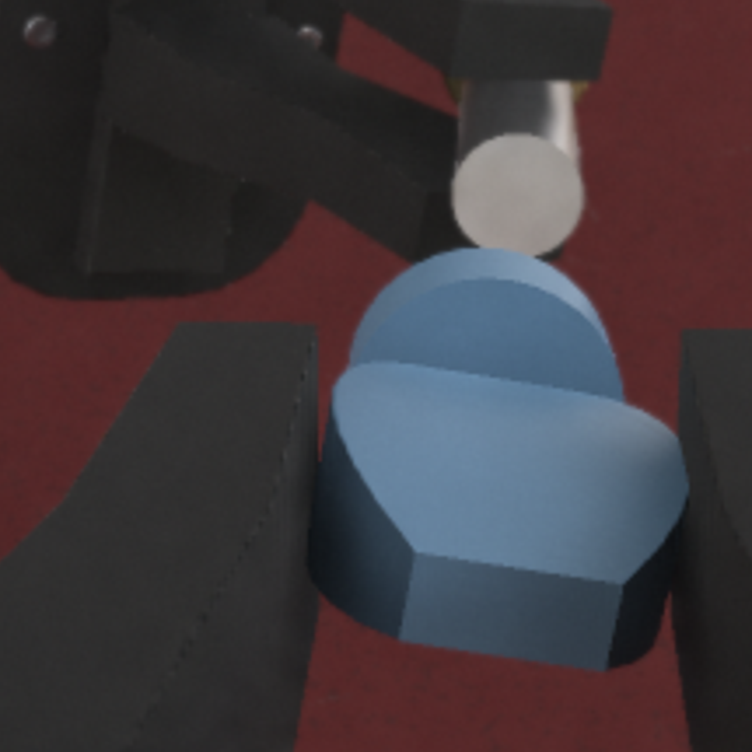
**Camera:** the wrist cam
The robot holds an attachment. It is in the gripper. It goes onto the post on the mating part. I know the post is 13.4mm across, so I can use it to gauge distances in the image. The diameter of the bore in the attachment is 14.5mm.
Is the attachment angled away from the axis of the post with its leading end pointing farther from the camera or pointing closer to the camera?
Farther

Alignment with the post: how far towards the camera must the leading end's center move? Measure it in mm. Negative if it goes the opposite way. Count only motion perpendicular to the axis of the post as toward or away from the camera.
-3.9

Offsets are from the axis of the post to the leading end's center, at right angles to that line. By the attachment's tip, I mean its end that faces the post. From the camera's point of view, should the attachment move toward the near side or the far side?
Toward the far side.
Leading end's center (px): (480, 373)
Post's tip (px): (517, 196)
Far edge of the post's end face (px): (516, 258)
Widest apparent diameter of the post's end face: 131 px
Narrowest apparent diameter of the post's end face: 123 px
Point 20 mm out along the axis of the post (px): (518, 263)
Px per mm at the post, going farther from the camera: 9.3
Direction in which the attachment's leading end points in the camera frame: [-0.06, -0.19, 0.98]
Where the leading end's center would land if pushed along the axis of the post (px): (488, 160)
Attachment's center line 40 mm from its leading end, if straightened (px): (469, 661)
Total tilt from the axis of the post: 5°
